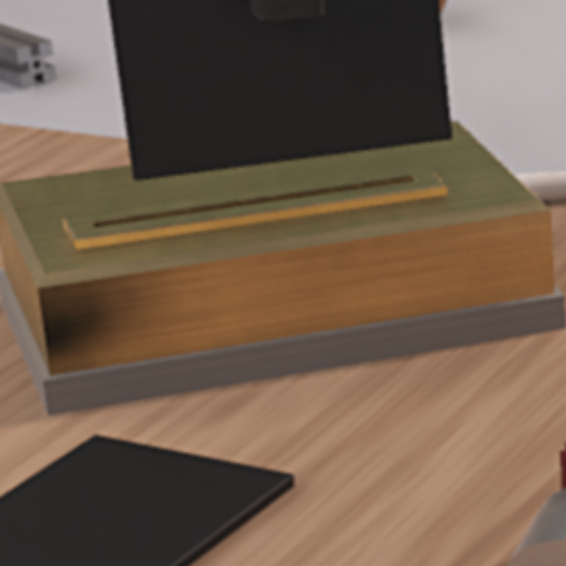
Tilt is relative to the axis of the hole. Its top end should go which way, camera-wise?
Toward the camera.
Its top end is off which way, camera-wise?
Away from the camera.
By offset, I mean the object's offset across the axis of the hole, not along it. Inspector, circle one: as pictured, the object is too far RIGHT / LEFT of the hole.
Right
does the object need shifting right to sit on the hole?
no
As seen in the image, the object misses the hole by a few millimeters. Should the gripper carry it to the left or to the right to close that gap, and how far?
To the left, 8 mm
